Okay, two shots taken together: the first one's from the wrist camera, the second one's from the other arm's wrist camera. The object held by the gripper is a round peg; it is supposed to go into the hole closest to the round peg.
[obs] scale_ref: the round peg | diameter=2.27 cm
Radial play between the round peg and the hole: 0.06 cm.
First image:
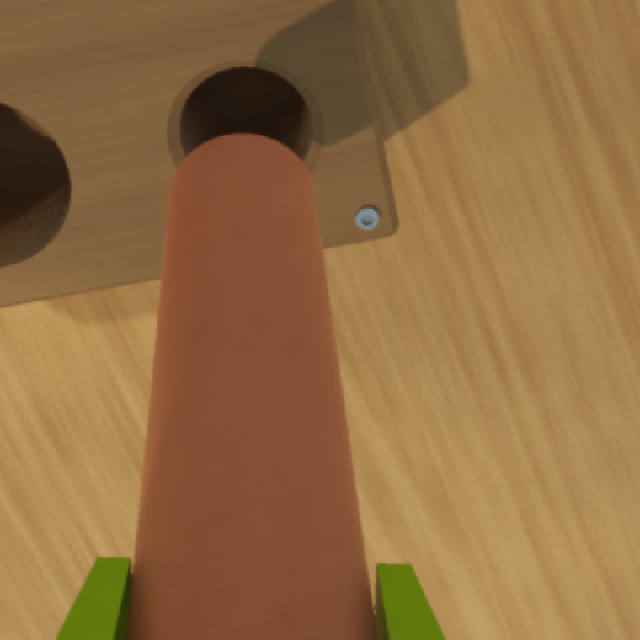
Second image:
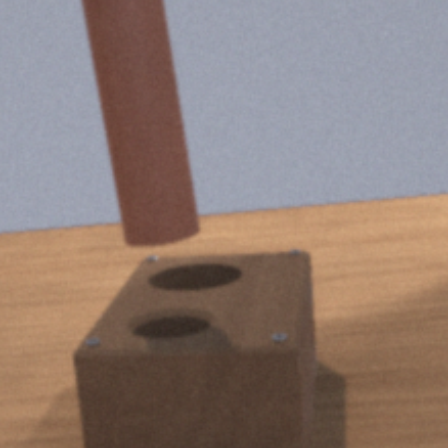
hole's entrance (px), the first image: x=245, y=134
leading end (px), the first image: x=242, y=199
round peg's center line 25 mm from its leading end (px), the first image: x=244, y=287
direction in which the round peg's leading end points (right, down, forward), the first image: [0.01, -0.36, 0.93]
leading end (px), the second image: x=162, y=235
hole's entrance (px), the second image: x=171, y=322
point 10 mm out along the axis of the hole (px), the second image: x=168, y=291
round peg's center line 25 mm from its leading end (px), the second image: x=148, y=153
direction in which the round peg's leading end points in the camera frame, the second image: [0.17, 0.95, 0.26]
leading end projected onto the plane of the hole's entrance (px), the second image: x=170, y=322
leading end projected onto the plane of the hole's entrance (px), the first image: x=245, y=134
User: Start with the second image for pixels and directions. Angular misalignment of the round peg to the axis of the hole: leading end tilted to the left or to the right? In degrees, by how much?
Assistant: 4° right
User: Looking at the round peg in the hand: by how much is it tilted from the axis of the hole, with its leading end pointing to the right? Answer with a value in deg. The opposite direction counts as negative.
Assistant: 4
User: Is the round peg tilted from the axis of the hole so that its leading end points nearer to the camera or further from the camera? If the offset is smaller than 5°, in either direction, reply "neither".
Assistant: neither
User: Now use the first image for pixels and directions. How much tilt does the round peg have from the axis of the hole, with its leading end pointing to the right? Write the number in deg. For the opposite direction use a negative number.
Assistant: -2
